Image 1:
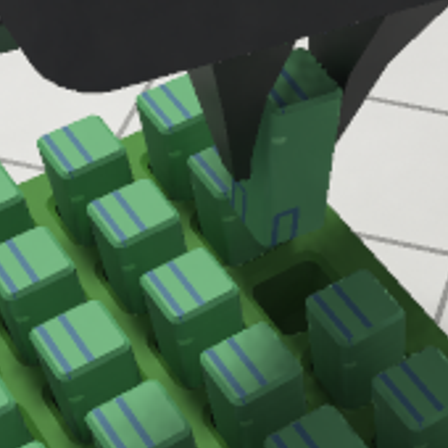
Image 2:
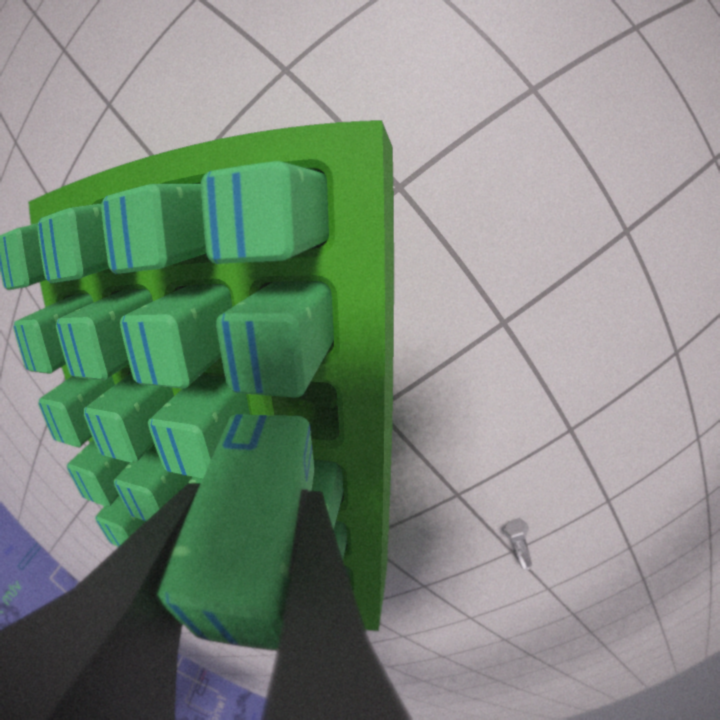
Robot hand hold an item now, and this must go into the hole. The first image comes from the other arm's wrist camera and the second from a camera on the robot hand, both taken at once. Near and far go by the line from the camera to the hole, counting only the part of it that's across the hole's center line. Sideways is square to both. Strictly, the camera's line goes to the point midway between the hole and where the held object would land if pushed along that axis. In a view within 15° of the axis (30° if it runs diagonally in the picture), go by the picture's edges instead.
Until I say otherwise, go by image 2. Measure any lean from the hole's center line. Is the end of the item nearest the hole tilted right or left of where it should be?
left
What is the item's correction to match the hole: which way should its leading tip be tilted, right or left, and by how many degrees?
Right, 9 degrees
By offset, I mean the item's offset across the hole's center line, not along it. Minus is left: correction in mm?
3 mm
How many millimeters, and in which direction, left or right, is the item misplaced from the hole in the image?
3 mm, left
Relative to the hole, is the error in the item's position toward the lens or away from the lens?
Toward the lens
